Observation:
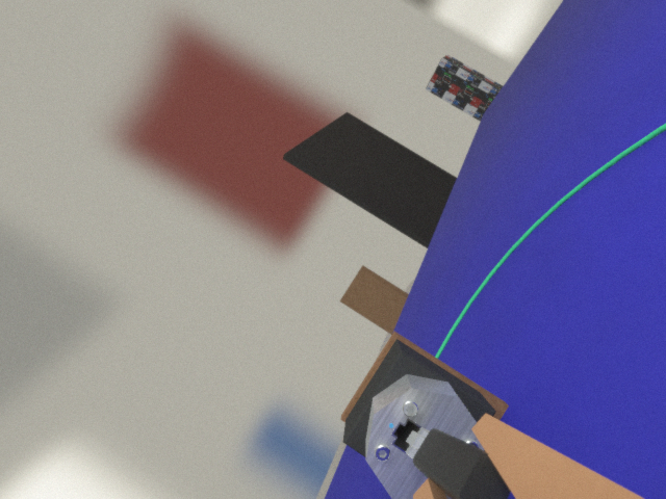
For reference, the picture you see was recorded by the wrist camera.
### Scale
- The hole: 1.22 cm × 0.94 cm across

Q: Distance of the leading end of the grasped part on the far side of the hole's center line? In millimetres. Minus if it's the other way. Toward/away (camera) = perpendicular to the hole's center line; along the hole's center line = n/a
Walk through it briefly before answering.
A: Leading end at (419, 445), hole at (408, 436)
Gap along the axis ≈ 8.7 mm
Pushed straight in, it lands at (416, 433)
Its miss has a component of 1.1 px towards the camera
Scale that way ≈ 2.35 px/mm
Offset = 1.1 / 2.35 = 0.5 mm
Answer: -0.5

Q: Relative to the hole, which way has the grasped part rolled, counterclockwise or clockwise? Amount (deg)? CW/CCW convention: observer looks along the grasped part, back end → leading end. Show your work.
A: Across its leading end, its midline runs from (411, 458) to (427, 432)
Matched to the hole, that would run from (413, 459) to (425, 431)
So it's rolled about 9° clockwise
Answer: 9° clockwise

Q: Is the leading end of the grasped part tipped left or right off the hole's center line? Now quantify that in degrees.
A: 16° left

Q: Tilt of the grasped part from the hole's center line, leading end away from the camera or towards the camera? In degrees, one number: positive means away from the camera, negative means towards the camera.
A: 15

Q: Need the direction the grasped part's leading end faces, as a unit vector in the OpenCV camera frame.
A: [-0.15, 0.35, 0.93]

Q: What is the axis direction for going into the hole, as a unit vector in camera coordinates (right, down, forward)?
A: [0.05, 0.03, 1.00]
